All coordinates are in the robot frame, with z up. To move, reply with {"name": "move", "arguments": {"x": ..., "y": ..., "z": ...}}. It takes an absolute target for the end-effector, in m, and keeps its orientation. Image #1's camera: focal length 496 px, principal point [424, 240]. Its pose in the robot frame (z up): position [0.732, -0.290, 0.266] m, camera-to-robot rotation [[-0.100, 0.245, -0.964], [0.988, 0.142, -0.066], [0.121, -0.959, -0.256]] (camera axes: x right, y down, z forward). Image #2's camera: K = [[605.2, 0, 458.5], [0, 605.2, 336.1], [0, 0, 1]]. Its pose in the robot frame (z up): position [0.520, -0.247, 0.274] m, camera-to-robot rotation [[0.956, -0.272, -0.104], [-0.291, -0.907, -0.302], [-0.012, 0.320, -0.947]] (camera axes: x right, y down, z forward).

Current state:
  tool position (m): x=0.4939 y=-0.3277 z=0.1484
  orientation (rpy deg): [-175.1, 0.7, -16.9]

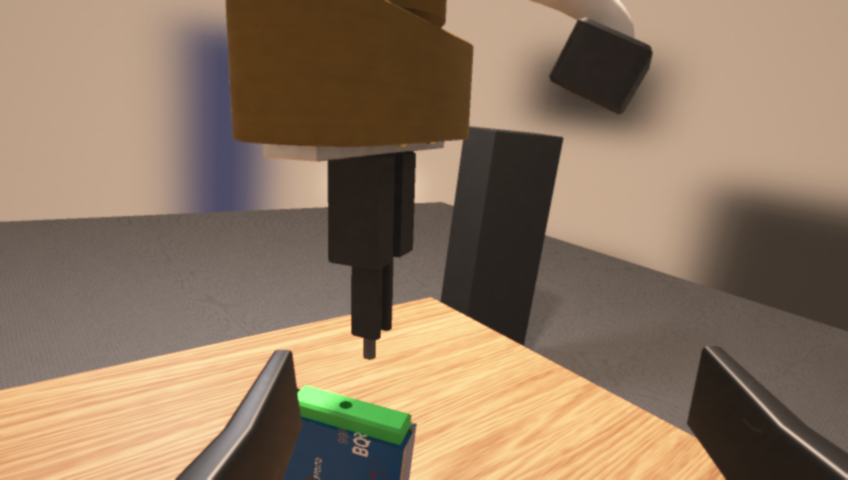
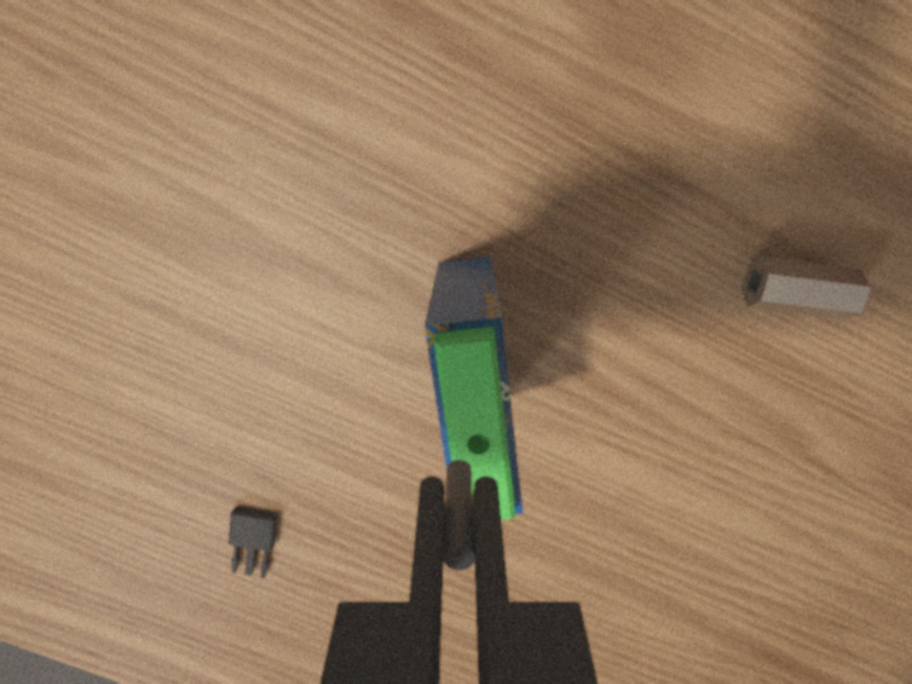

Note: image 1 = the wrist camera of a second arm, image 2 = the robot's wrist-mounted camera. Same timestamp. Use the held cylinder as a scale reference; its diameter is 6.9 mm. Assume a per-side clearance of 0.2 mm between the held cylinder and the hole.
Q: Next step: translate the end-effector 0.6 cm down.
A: {"name": "move", "arguments": {"x": 0.4939, "y": -0.3277, "z": 0.1424}}
